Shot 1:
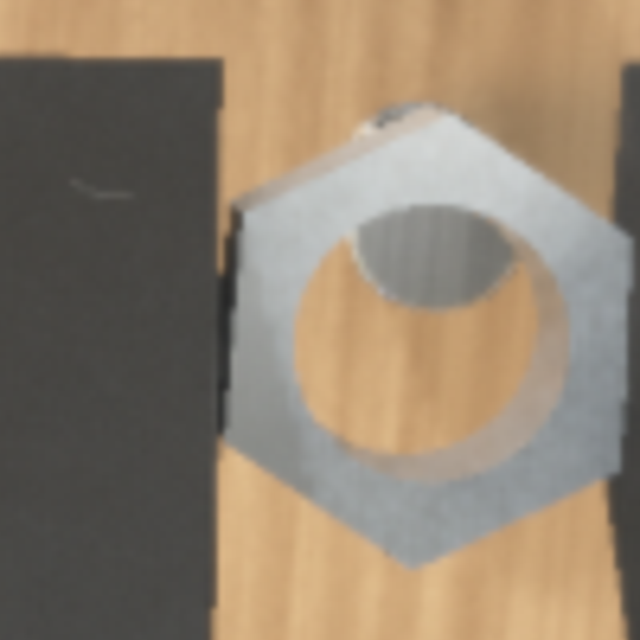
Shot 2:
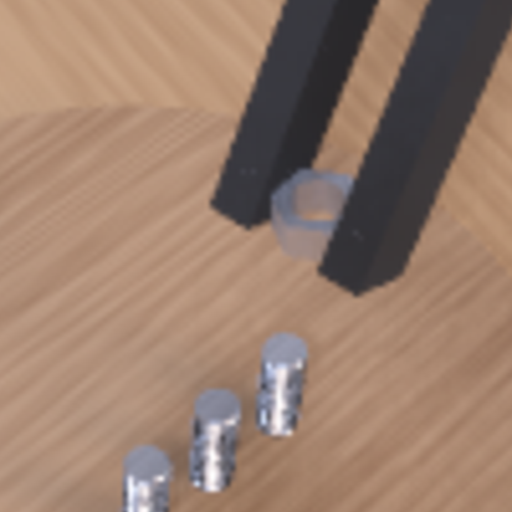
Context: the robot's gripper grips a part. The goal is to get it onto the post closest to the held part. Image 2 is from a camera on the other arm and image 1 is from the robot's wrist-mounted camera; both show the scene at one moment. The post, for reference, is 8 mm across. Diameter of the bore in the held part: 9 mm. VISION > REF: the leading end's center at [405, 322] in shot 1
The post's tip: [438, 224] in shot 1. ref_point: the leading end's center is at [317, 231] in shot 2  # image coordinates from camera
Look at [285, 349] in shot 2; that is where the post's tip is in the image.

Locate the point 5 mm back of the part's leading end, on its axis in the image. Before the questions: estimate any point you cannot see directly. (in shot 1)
[425, 337]

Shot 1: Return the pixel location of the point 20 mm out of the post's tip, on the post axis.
[467, 279]

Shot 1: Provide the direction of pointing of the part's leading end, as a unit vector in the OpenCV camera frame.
[-0.06, -0.07, 1.00]

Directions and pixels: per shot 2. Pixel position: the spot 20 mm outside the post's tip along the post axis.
[296, 270]

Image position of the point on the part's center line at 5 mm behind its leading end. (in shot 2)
[317, 208]

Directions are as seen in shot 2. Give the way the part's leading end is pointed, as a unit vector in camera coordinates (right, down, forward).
[0.07, 0.60, 0.80]

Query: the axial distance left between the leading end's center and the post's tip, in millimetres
30.6 mm

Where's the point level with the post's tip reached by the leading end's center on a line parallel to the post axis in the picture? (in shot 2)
[299, 357]

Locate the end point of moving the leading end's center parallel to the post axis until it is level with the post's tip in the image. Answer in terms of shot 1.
[373, 229]

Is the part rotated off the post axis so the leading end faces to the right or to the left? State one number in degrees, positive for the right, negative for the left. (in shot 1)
-5

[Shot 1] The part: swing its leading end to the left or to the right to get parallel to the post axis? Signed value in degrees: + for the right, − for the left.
5

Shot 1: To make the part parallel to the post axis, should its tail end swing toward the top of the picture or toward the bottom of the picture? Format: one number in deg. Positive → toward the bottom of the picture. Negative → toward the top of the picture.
2

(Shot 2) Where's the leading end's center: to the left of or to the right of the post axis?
right
